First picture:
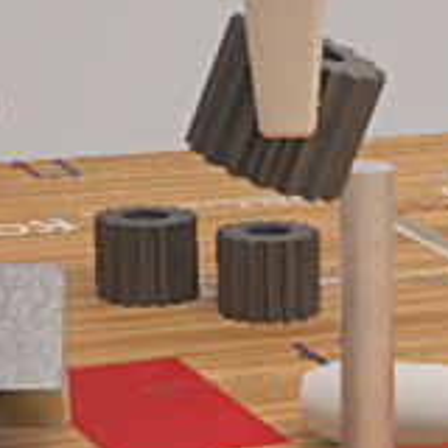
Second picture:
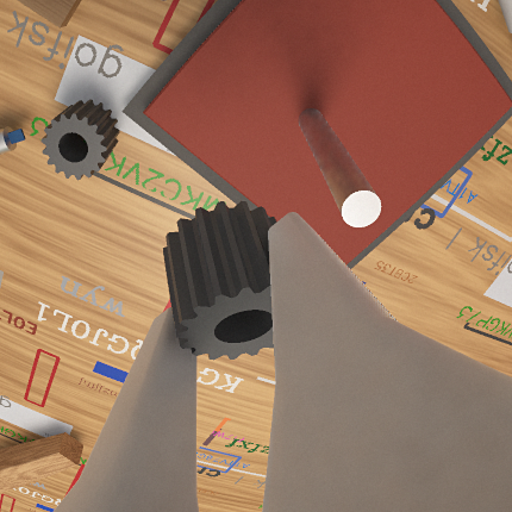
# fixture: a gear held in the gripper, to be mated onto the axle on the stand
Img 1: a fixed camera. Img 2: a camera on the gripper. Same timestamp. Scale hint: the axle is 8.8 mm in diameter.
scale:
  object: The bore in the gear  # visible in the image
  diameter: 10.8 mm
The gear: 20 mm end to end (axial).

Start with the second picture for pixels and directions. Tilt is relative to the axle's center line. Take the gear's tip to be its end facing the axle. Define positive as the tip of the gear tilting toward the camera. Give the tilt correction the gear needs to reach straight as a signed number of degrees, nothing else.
-20
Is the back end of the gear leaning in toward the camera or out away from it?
away
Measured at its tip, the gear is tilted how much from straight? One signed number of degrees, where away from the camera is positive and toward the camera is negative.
-20°
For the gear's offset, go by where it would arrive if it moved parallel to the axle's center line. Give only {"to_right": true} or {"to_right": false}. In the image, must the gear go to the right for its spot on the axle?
{"to_right": true}
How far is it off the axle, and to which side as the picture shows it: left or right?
29.6 mm to the left
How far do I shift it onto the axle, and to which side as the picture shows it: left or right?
29.6 mm to the right
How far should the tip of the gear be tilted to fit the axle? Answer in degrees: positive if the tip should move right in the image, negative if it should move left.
+7°
